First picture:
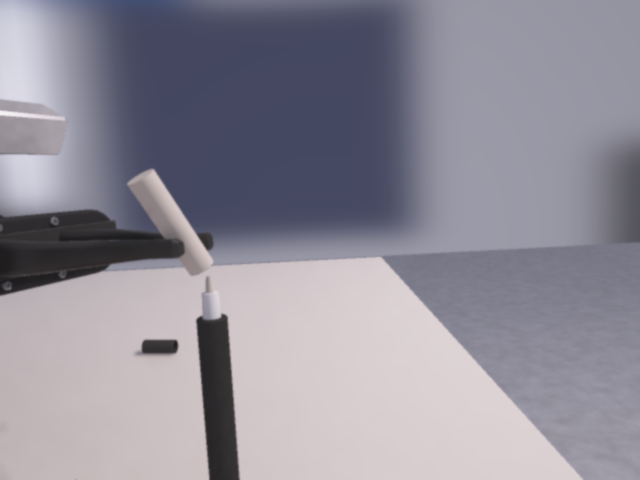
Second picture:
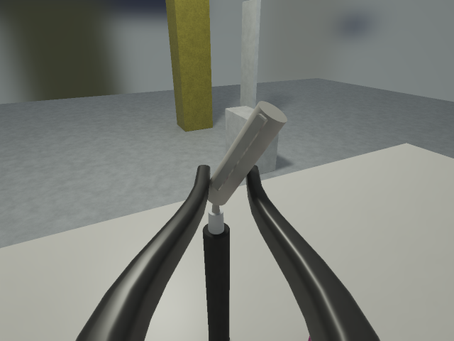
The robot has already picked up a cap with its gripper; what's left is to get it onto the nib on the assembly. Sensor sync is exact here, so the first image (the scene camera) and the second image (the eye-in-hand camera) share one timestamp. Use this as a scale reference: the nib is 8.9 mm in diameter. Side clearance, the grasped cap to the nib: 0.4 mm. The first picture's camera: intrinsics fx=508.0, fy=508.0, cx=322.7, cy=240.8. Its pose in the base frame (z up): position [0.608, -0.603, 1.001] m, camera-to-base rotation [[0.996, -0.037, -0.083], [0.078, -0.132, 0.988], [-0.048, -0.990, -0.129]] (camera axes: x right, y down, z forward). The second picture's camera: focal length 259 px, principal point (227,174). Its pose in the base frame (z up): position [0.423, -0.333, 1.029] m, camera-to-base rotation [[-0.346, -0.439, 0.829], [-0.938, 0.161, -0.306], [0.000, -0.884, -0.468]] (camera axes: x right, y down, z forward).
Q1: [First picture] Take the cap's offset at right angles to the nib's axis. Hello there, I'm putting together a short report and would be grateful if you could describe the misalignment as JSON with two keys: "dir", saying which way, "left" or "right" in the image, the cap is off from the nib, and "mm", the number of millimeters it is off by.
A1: {"dir": "left", "mm": 3}
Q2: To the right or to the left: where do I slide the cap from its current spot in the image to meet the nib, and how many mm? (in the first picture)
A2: To the right, 3 mm
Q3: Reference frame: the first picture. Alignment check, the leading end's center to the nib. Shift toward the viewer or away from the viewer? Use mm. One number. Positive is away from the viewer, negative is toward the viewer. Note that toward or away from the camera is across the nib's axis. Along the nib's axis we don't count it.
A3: -2
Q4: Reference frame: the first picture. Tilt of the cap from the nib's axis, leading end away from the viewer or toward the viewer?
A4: away
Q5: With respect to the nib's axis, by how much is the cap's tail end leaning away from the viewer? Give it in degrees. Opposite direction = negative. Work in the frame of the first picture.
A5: -15
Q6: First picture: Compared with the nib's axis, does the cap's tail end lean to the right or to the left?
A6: left
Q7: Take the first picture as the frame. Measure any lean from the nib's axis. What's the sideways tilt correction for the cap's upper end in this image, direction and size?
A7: Right, 26°
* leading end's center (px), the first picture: (201,267)
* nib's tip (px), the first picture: (208,275)
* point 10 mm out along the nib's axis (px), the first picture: (207,255)
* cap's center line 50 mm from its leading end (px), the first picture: (142,180)
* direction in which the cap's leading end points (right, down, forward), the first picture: [0.42, 0.80, 0.43]
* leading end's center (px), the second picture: (215,195)
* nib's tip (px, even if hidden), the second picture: (215,198)
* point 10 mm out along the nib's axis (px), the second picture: (215,181)
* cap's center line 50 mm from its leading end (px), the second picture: (270,115)
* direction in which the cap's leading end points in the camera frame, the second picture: [-0.45, 0.67, 0.59]
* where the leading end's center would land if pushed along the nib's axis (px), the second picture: (215,202)
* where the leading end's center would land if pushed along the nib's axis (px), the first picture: (202,275)
